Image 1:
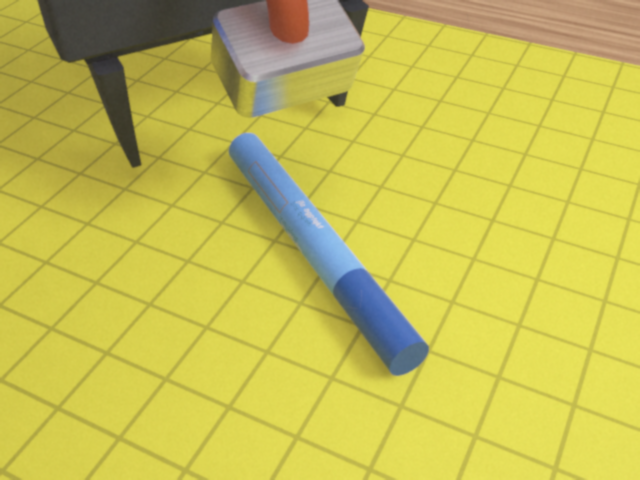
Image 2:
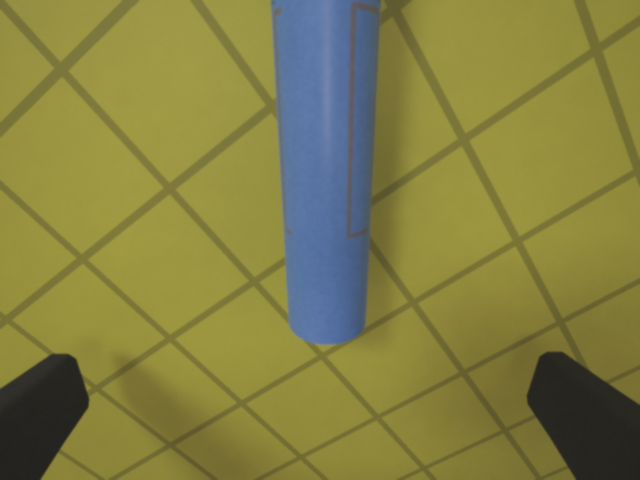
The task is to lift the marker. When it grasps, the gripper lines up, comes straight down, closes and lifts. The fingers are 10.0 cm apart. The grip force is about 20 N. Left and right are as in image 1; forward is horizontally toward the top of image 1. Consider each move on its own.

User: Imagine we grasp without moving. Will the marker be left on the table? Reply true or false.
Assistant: true

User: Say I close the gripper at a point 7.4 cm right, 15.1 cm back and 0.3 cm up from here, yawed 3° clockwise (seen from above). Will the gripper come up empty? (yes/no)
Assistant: yes

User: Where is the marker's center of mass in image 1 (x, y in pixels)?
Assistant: (315, 237)

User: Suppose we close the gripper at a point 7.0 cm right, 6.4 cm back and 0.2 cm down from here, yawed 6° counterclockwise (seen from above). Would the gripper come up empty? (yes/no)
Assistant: no

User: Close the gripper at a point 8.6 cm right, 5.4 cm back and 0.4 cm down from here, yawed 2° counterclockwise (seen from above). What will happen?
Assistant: A finger hits the marker on the way in.

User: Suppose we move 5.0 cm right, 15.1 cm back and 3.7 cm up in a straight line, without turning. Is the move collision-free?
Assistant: Yes
